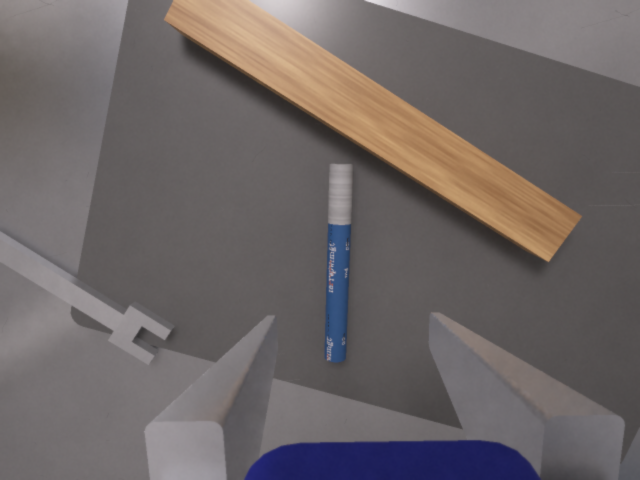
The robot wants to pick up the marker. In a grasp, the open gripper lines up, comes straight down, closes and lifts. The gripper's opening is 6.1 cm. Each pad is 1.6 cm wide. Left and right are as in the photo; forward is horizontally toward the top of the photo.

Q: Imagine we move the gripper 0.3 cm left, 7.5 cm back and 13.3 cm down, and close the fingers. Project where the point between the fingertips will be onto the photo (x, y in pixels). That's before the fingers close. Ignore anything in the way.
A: (335, 353)

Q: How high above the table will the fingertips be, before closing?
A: 0.7 cm

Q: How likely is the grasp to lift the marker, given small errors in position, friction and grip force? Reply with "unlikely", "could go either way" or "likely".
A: likely

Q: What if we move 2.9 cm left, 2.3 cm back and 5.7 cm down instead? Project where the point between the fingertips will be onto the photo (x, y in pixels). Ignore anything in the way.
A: (292, 328)

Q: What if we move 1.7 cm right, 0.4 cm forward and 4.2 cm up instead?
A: (417, 373)
